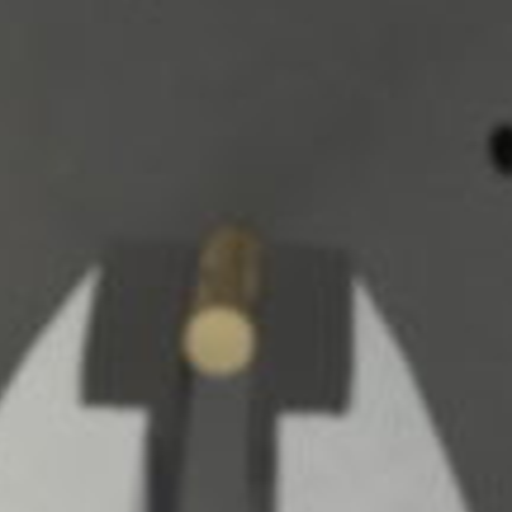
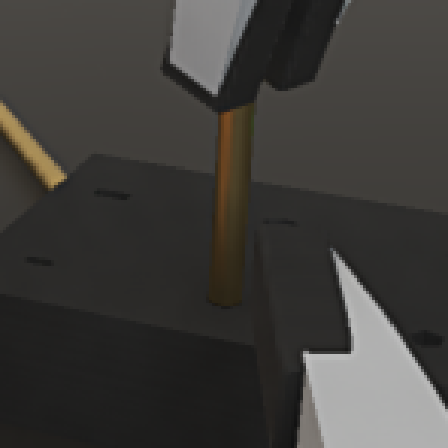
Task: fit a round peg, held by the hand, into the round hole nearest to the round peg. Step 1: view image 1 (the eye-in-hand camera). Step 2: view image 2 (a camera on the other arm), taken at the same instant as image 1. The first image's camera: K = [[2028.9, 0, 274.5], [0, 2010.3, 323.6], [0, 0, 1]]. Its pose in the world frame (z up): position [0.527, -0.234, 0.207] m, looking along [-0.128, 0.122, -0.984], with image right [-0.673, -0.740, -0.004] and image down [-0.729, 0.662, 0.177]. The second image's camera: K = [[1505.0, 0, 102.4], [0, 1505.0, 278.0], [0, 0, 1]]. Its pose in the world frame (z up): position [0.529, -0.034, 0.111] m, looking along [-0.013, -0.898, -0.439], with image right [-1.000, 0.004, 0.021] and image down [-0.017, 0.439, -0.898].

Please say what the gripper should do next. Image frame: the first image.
It's lined up and straight, so push it straight in.
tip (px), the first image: [235, 248]
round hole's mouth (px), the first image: [235, 247]
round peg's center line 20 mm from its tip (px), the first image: [229, 281]
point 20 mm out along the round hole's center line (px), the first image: [230, 280]
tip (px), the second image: [225, 297]
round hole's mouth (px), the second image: [224, 298]
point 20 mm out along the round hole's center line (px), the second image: [233, 159]
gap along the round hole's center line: 0.2 mm
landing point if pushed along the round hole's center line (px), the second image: [224, 298]
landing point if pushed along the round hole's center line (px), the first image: [235, 248]
